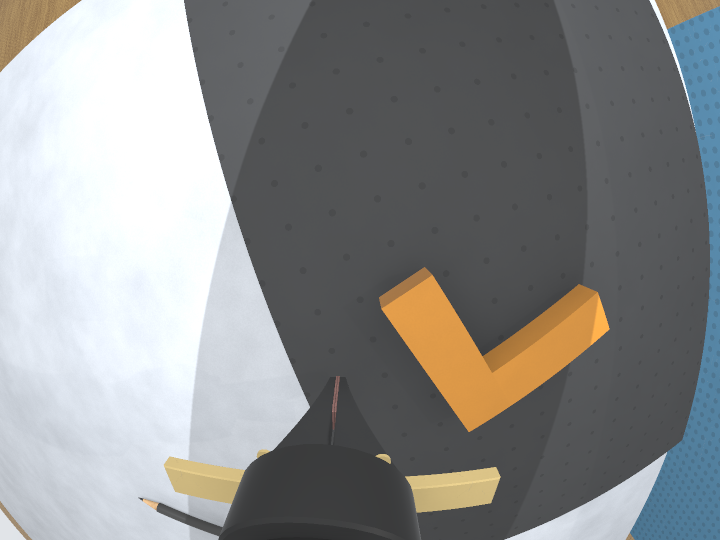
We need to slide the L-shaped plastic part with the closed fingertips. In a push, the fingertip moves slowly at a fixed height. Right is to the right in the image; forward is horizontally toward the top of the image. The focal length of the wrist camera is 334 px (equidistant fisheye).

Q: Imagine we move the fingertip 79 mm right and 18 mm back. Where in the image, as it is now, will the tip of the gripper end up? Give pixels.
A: (481, 405)

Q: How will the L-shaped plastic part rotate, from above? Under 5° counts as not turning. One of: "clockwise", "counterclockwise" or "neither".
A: counterclockwise
